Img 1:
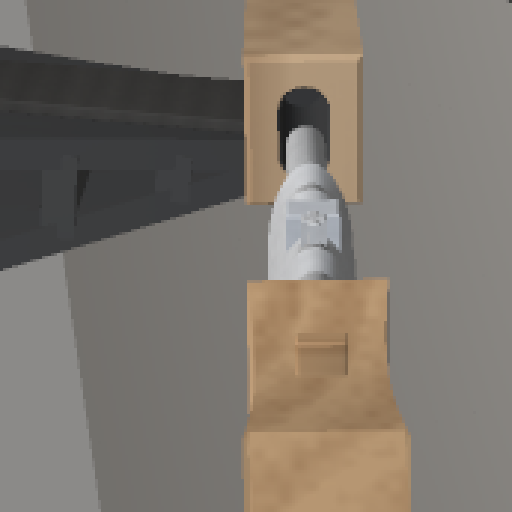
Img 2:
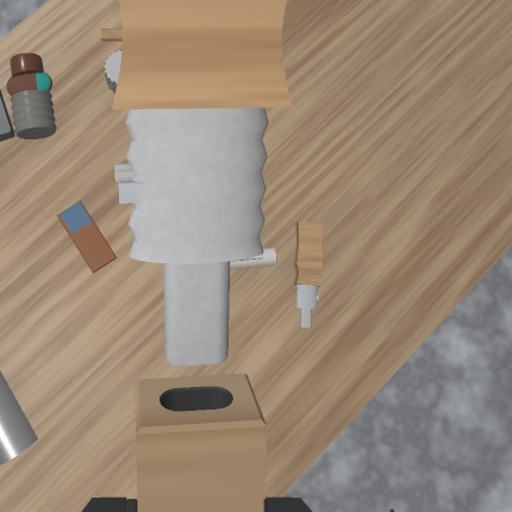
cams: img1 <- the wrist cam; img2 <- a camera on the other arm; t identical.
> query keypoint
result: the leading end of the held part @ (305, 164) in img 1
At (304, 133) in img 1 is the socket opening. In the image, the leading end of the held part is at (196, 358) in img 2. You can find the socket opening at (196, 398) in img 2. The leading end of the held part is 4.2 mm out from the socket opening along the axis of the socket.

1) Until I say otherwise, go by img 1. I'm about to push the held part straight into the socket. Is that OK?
Yes. It's lined up and straight, so guide it straight in.

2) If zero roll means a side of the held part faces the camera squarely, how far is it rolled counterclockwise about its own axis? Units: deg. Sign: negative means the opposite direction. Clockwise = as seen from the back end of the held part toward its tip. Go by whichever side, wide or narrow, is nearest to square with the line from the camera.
-2
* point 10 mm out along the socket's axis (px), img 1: (308, 212)
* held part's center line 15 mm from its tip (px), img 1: (313, 304)
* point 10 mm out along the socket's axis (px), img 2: (196, 299)
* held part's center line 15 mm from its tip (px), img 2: (197, 199)
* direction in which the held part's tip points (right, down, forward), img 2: [0.00, 0.97, 0.25]
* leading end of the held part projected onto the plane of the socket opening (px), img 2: (196, 398)
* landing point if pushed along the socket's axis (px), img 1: (304, 133)
